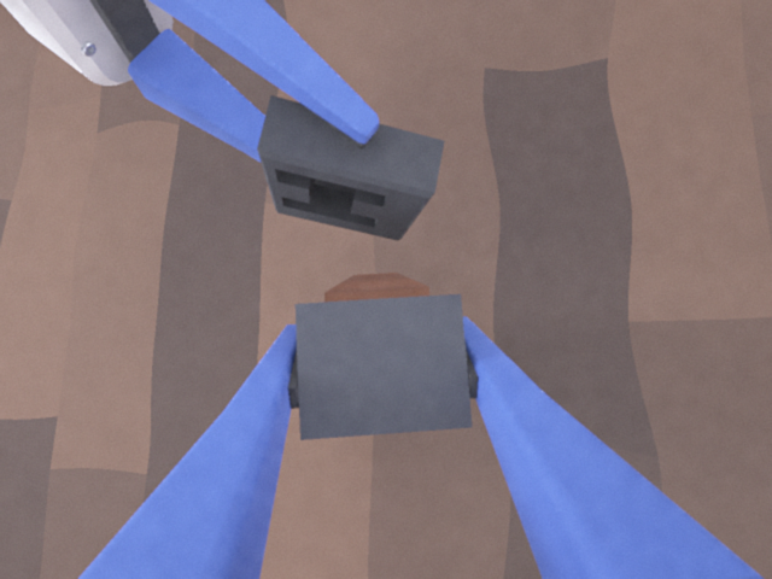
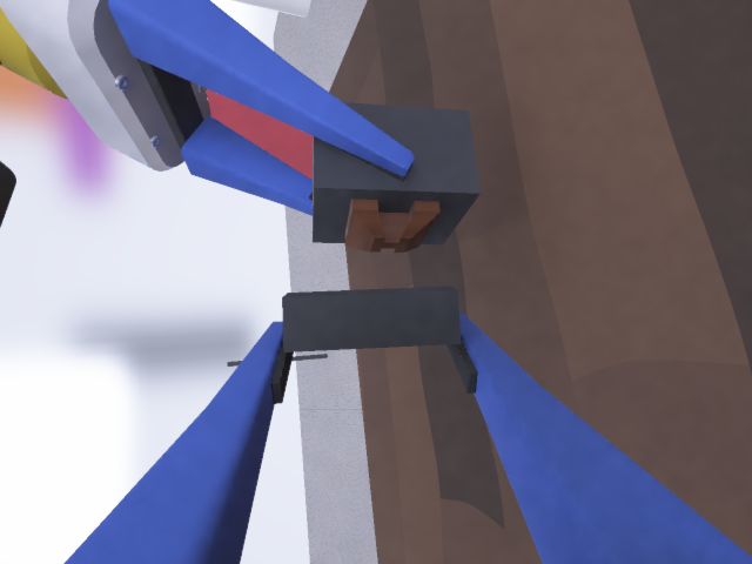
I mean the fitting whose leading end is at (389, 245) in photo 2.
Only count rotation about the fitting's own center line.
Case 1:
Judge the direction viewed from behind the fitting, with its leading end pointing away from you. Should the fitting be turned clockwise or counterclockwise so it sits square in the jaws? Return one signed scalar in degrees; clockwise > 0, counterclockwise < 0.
1
